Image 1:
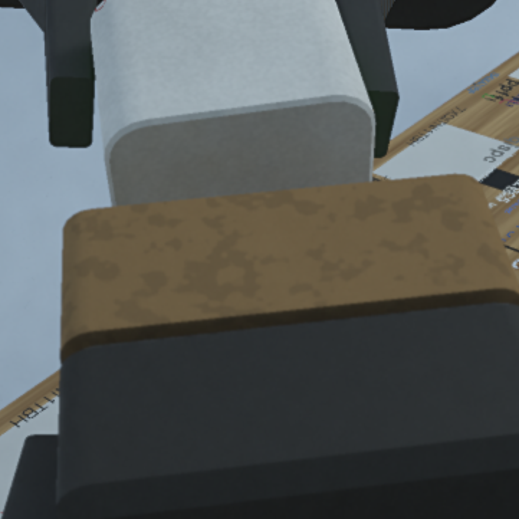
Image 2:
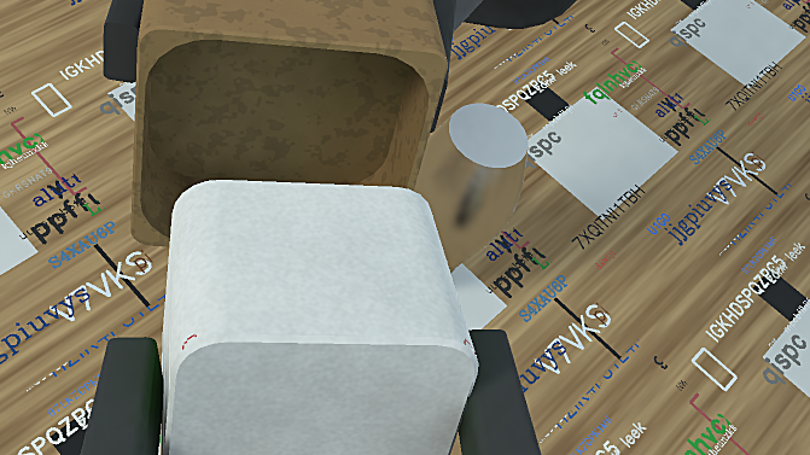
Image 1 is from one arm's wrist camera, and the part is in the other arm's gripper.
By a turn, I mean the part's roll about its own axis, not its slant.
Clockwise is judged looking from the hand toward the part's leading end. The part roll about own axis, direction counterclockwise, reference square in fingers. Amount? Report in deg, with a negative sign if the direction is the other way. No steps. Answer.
-9
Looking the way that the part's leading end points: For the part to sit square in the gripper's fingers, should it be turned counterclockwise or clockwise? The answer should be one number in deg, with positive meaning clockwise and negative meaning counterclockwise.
-9
